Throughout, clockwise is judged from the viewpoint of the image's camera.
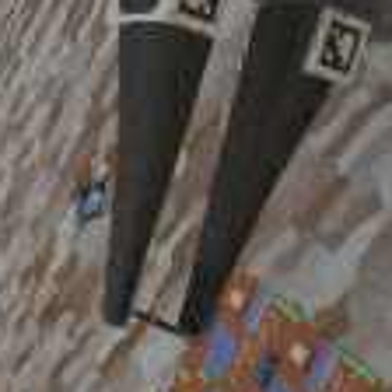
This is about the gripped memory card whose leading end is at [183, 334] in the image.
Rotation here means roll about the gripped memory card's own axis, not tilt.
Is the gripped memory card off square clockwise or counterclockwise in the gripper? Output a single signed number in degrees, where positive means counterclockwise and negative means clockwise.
-11
